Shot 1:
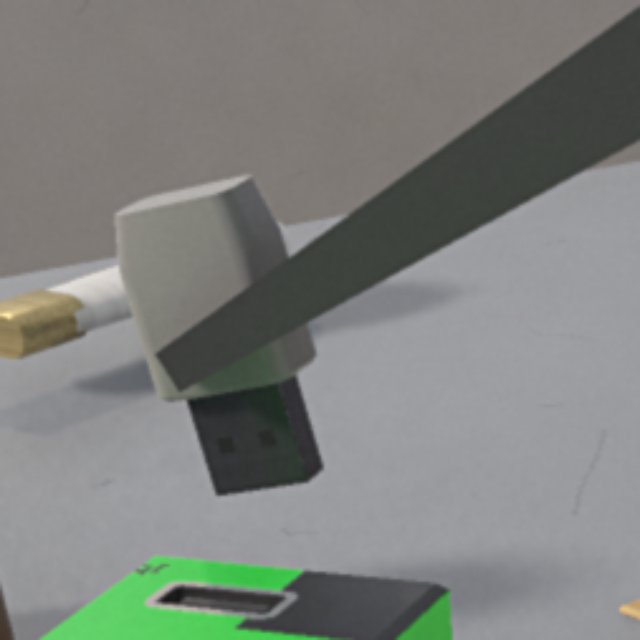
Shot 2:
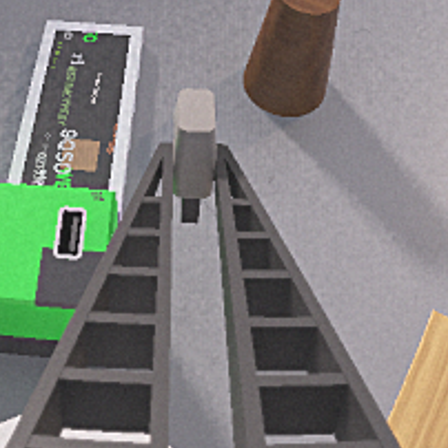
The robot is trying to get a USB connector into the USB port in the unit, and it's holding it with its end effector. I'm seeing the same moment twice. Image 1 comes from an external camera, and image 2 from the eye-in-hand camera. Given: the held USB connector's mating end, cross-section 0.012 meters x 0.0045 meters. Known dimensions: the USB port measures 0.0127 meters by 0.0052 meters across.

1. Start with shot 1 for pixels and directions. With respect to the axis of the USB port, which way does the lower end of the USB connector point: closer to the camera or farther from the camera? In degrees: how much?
closer, 5 deg
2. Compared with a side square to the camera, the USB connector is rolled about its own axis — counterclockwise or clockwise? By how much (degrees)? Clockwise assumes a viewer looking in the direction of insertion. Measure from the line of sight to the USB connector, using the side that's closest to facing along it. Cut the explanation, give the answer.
clockwise, 31 deg
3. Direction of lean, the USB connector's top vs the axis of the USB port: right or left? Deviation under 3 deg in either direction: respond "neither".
left
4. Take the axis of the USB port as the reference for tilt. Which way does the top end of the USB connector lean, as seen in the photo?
Left
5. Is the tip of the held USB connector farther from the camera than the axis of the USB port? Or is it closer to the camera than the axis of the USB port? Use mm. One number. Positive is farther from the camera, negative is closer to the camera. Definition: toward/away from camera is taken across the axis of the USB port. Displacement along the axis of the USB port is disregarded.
30.4
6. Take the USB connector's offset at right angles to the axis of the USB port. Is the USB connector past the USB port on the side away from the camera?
Yes
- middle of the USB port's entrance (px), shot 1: x=220, y=599
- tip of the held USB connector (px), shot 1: x=270, y=483
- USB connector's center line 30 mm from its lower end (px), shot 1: x=190, y=220
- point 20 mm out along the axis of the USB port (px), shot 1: x=201, y=406
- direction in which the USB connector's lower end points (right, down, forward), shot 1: [0.27, 0.90, 0.34]
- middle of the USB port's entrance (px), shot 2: x=70, y=232
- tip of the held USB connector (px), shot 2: x=189, y=206
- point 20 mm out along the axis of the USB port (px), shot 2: x=63, y=193
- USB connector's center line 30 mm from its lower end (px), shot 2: x=195, y=118
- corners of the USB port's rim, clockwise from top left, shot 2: x=63, y=209, x=83, y=211, x=77, y=255, x=56, y=254
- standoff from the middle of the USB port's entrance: 1.4 mm
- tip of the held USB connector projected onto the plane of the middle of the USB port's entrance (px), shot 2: x=189, y=208
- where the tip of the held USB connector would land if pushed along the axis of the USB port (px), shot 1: x=271, y=495
